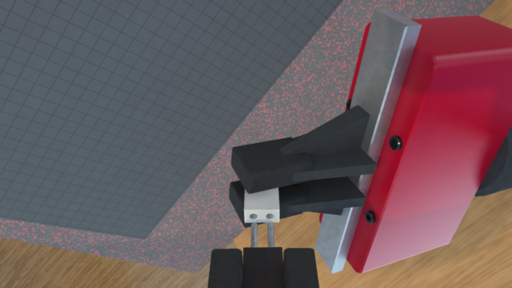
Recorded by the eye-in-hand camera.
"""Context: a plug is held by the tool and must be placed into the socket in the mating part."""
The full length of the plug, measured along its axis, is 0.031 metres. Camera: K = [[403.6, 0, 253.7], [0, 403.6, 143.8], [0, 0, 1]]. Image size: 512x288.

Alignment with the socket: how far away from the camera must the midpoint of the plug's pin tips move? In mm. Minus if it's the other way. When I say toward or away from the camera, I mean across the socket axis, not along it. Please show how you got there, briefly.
Tip at (262, 224), socket at (261, 217)
Gap along the axis ≈ 0.2 mm
Pushed straight in, it lands at (262, 224)
Its miss has a component of 7.4 px away from the camera
Scale that way ≈ 2.18 px/mm
Offset = 7.4 / 2.18 = 3.4 mm
=> -3.4
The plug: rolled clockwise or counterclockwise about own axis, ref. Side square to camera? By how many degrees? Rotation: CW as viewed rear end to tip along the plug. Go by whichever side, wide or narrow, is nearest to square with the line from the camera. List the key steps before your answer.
Across its tip, its midline runs from (251, 224) to (273, 224)
Square to the camera, that would run from (251, 224) to (273, 224)
So it's rolled about 0°
=> 0°
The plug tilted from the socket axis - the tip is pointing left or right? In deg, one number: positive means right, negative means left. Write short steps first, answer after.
Tip at (262, 224)
20 mm back along its center line: (263, 280)
If it were straight, that would be at (263, 280)
The difference has a component of 0.2 px right
At about 3.65 px/mm, that's 0.2 / 3.65 = 0.1 mm
Its rear end leans asin(0.1 / 20) = 0° that way
=> 0
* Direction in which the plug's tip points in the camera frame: [0.01, -0.61, 0.79]
